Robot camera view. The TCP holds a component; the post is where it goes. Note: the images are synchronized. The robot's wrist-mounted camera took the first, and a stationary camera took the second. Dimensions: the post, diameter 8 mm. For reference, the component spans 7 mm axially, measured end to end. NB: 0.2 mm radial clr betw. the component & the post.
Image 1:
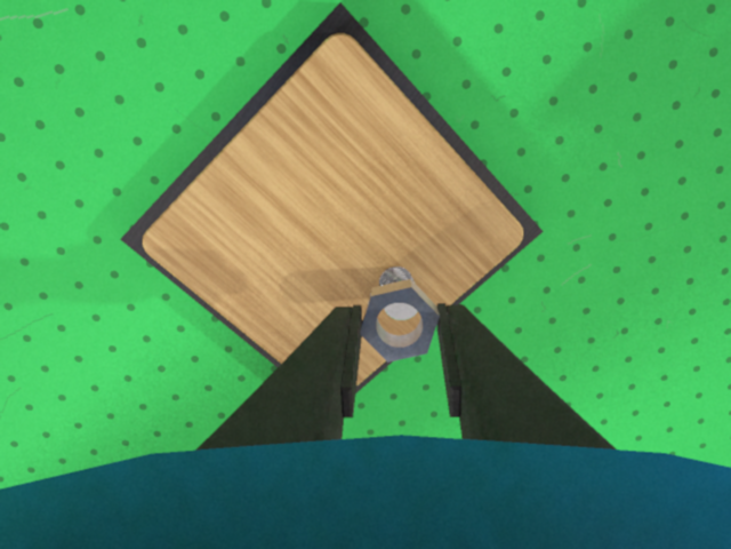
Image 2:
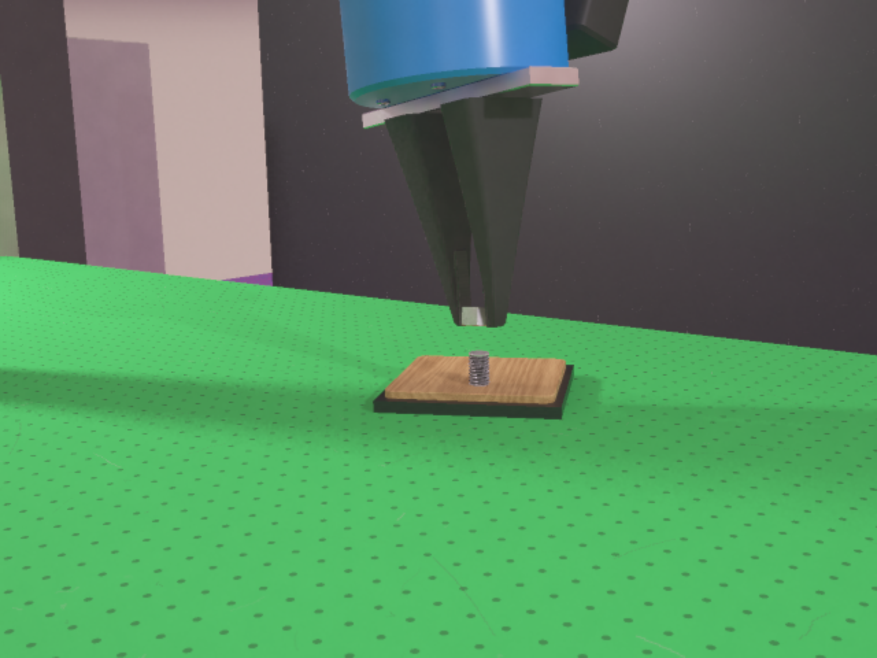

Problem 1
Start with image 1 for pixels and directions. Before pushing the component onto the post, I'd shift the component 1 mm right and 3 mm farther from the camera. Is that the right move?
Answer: Not yet. Swing the component's back end 4 degrees right and 11 degrees farther from the camera, pivoting on its leading end. Then make that move, and push it straight on.
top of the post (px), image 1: x=402, y=304
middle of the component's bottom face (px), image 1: x=399, y=314
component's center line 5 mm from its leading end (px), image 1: x=399, y=322
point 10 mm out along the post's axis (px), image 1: x=408, y=326
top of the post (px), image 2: x=478, y=352
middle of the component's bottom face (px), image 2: x=480, y=326
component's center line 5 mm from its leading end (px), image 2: x=480, y=312
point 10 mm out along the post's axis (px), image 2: x=478, y=325
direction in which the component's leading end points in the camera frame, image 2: [-0.05, 1.00, 0.00]
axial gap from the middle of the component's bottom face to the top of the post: 9 mm
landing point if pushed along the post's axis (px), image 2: x=480, y=350
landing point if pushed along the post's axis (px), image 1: x=393, y=294

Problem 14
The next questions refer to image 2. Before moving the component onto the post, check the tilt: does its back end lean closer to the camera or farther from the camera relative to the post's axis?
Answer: farther

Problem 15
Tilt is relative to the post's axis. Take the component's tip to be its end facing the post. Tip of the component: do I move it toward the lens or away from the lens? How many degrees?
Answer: Away from the lens, 11°
